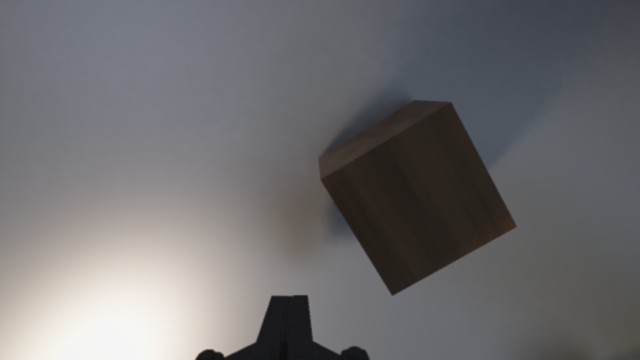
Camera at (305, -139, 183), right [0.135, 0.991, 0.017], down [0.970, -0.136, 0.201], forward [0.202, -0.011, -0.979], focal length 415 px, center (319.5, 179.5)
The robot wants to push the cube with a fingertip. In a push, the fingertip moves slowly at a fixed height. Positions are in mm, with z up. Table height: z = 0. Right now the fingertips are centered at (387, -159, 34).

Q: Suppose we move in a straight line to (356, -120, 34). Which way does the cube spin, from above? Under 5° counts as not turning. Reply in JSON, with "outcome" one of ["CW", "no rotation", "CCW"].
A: {"outcome": "no rotation"}

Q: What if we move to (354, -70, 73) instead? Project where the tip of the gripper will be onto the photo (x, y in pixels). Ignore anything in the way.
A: (578, 236)

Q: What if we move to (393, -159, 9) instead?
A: (294, 296)

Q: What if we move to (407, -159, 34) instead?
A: (297, 359)
